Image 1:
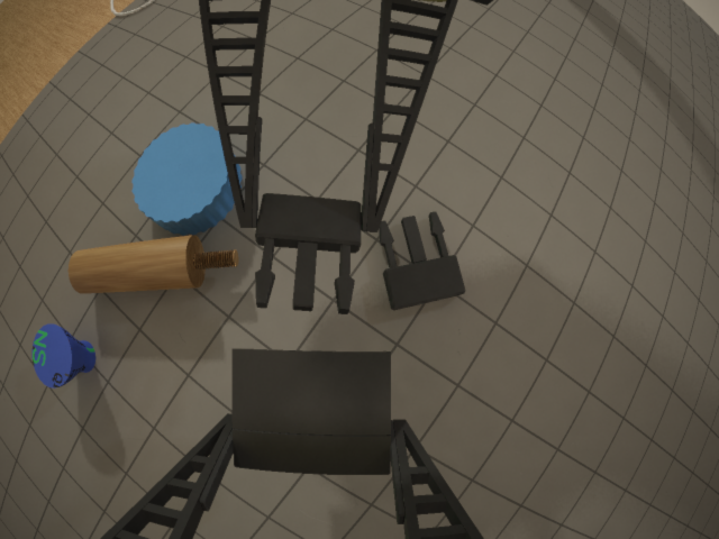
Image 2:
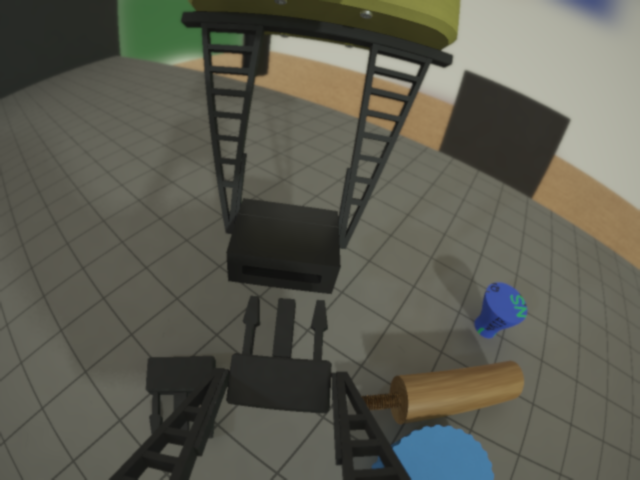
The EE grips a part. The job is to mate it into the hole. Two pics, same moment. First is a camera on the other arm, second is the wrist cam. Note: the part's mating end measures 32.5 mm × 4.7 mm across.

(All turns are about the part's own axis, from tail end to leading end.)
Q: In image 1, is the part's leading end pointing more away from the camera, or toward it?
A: Toward
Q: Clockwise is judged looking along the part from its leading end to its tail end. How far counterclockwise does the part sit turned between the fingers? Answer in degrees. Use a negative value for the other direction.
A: -1
